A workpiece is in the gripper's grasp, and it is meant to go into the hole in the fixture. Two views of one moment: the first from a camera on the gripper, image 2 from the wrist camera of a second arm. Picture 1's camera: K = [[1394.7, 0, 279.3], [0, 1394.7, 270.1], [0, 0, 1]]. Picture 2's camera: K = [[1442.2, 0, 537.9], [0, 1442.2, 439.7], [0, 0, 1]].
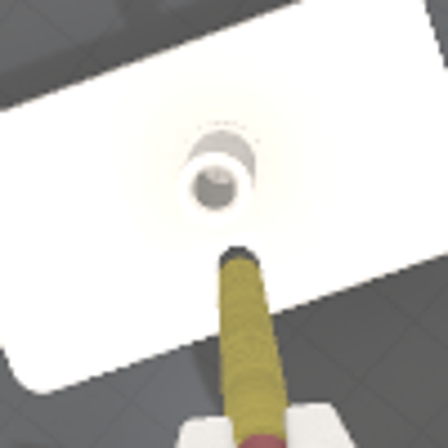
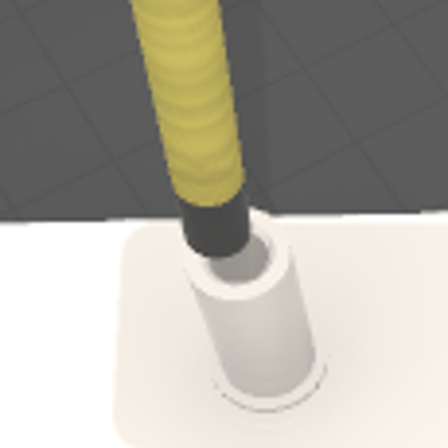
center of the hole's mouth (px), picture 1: [214, 189]
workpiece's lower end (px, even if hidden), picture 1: [237, 266]
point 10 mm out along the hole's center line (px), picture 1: [211, 198]
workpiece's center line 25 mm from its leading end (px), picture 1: [241, 294]
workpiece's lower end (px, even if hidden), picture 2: [218, 234]
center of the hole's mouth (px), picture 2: [237, 253]
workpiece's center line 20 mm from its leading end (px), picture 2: [201, 142]
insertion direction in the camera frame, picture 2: [-0.04, 0.40, 0.92]
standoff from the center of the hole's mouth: 24.8 mm
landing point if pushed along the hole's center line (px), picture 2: [247, 324]
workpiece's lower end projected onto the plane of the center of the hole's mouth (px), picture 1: [242, 239]
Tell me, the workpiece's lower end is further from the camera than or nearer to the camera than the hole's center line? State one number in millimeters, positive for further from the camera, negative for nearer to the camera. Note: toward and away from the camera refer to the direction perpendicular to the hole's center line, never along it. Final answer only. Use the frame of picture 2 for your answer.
-12.0
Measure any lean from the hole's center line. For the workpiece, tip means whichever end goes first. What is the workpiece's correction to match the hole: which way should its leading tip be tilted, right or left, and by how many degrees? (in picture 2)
Right, 4 degrees
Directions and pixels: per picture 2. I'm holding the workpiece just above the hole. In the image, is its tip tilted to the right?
No
